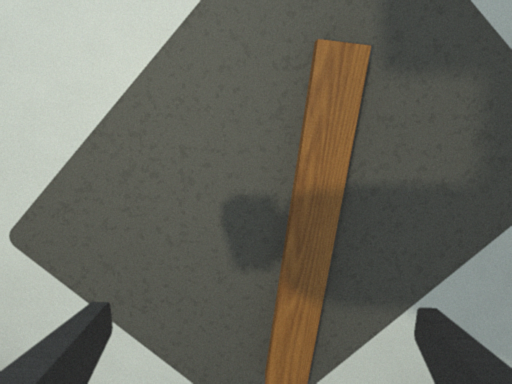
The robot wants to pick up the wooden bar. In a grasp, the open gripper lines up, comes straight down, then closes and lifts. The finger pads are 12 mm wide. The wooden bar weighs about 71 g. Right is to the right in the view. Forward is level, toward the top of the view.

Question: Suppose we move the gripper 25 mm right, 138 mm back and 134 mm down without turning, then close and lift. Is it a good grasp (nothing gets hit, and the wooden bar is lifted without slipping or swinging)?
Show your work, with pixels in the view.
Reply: Open fingertips: [227, 371] and [364, 374]
Their height above the table: 5 mm
Way in: clear.
The fingers overlap it by 11 mm from their tips.
Width at the pads: 30 mm
Once gripped, the pads press on it head-on.
Weight: about 71 g
Center of mass: [309, 235], 115 mm horizontally from the middle of where it's gripped
The pads can hold that.
Answer: Yes

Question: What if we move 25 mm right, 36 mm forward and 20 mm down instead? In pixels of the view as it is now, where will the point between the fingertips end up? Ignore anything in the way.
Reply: [332, 198]

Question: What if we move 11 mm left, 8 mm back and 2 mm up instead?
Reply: [231, 341]

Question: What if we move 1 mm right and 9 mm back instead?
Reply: [266, 342]

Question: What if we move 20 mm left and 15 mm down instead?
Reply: [210, 294]
